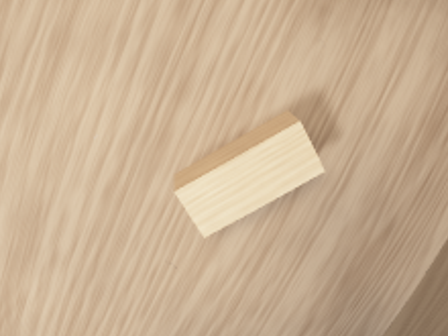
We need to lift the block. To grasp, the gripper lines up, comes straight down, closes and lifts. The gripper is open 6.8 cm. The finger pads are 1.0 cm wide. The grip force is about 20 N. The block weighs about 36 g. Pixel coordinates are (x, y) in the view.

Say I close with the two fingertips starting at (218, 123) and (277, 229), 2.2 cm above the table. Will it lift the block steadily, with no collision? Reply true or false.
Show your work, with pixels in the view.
Way in: clear.
The fingers overlap it by 0.5 cm from their tips.
Width at the pads: 3.0 cm
Once gripped, the pads press on it head-on.
Weight: about 36 g
Center of mass: (247, 172), 0.1 cm horizontally from the middle of where it's gripped
The pads can hold that.
Answer: true
